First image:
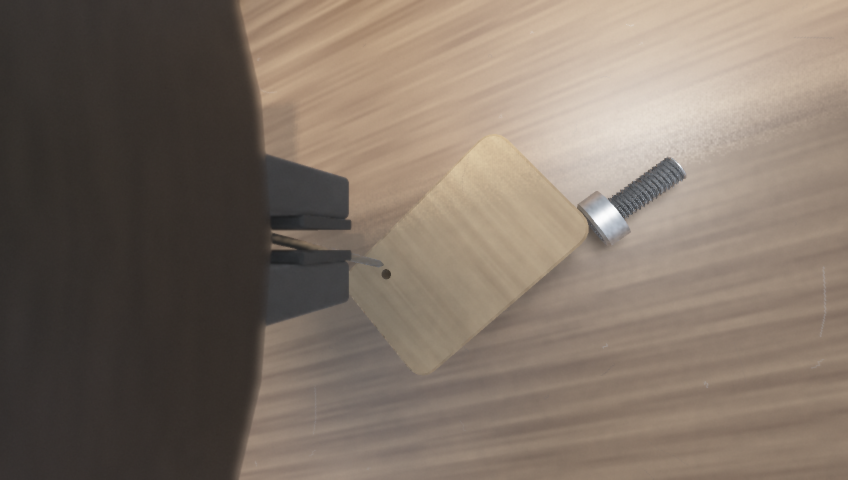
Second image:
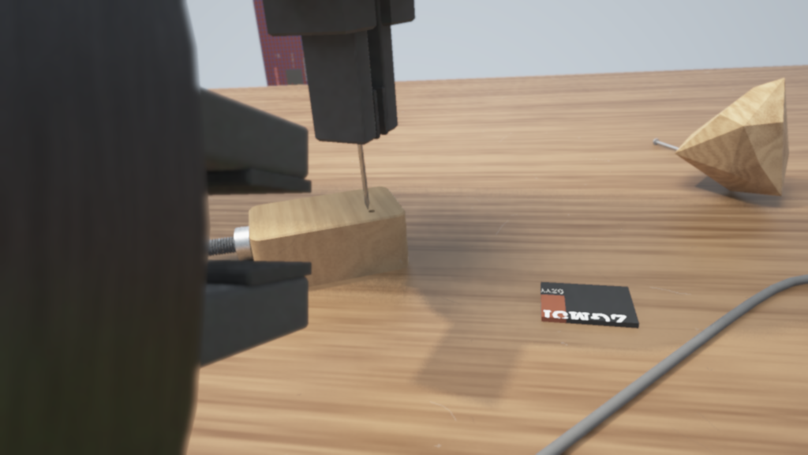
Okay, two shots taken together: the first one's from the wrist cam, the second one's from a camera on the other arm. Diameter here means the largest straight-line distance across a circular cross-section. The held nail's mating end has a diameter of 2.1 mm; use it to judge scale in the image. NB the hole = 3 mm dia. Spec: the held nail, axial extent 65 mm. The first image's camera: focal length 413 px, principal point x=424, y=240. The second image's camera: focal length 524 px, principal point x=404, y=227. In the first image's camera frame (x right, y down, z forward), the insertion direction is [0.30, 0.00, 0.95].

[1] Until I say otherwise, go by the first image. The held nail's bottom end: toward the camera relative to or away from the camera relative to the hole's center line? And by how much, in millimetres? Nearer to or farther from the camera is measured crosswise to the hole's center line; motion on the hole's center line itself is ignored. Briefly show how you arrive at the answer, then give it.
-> The first image: tip at x=383, y=264, hole at x=386, y=274
The second image: tip at x=367, y=209, hole at x=371, y=211
Let g be the gap along the axis, d the offset away from the first image's camera, and s the offset downward in the first image
s ≈ -2.8 mm
In the first image it looks 0.2 mm out along the axis: 0.39 g + 0.92 d + 0.03 s = 0.2
In the second image it looks 0.9 mm out along the axis: 0.93 g - 0.14 d + 0.35 s = 0.9
Solving: g = 1.9 mm, d = -0.5 mm
=> 0.5 mm toward
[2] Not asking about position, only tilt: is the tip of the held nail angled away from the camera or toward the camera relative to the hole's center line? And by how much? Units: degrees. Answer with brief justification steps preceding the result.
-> Tip at x=383, y=264
30 mm back along its center line: x=320, y=249
If it were straight, that would be at x=329, y=272
The difference has a component of 6.5 px away from the camera
At about 4.01 px/mm, that's 6.5 / 4.01 = 1.6 mm
Its back end leans asin(1.6 / 30) = 3° that way, so its tip points toward the camera
=> 3° toward
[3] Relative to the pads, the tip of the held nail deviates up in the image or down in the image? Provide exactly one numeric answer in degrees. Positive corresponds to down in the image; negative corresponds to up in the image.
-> +10
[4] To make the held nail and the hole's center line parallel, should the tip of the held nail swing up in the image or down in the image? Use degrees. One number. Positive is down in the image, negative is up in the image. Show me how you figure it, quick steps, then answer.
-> Tip at x=383, y=264
30 mm back along its center line: x=320, y=249
If it were straight, that would be at x=329, y=272
The difference has a component of 24.5 px up in the image
At about 4.54 px/mm, that's 24.5 / 4.54 = 5.4 mm
Its back end leans asin(5.4 / 30) = 10° that way, so its tip points down in the image
=> -10
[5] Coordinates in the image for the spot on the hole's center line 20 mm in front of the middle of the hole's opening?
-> x=354, y=280
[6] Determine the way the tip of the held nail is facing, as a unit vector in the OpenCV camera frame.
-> [0.38, 0.17, 0.91]
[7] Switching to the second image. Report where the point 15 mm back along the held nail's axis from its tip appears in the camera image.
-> x=364, y=178
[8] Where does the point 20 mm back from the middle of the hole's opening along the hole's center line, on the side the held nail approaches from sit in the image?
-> x=367, y=165
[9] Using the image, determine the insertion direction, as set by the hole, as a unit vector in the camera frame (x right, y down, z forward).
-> [0.07, 0.91, 0.41]
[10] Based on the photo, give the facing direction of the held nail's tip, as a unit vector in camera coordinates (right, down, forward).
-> [0.06, 0.81, 0.58]
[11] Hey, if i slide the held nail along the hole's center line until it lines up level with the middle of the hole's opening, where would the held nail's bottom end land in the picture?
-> x=368, y=213
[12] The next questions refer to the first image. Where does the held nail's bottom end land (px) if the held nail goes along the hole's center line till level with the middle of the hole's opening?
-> x=386, y=264
